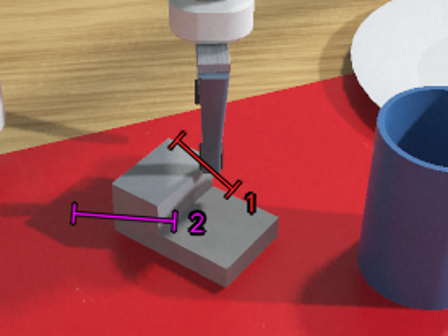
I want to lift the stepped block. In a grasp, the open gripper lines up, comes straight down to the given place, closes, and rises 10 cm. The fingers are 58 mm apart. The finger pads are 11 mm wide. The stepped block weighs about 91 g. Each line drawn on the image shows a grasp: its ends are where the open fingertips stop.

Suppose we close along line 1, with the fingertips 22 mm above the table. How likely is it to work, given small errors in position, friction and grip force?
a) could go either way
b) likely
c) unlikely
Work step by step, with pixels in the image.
Open fingertips: [176, 140] and [233, 189]
Way in: clear.
The fingers overlap it by 14 mm from their tips.
They only catch its edge, so the first finger pushes it aside.
Answer: c
